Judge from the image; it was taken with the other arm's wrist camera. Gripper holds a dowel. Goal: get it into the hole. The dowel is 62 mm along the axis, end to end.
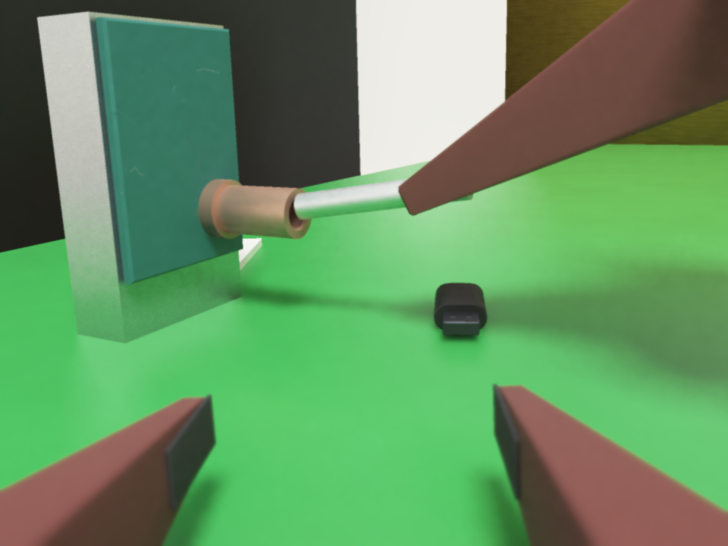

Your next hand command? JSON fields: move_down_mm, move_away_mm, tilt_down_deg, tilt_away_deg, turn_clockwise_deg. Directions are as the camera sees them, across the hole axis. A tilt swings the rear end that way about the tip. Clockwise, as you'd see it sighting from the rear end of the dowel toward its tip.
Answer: {"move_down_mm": 2.6, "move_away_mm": 1.4, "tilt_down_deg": 9, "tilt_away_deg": -3, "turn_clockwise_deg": 0}
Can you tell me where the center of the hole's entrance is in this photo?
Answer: (298, 213)
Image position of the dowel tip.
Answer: (301, 206)
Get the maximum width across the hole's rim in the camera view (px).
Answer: 29 px
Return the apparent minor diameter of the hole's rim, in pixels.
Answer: 16 px
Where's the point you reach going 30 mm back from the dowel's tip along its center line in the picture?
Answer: (377, 197)
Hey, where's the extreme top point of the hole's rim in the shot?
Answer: (299, 199)
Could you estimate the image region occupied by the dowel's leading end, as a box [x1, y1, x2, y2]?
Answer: [294, 193, 307, 219]
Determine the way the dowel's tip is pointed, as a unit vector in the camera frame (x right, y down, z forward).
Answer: [-0.90, 0.07, 0.44]
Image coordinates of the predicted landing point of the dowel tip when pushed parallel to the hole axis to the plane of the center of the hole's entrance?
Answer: (296, 206)
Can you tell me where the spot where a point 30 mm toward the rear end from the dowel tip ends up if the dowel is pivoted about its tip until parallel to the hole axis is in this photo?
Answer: (376, 211)
